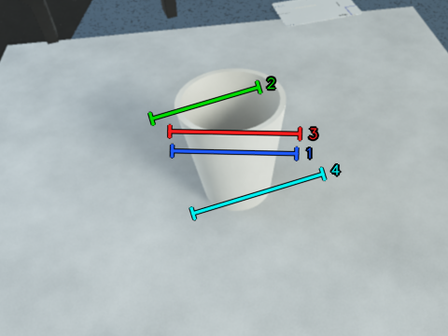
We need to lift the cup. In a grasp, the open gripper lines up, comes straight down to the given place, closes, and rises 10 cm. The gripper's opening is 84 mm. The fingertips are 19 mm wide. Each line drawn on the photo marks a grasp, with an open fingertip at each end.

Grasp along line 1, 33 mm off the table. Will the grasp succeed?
Yes
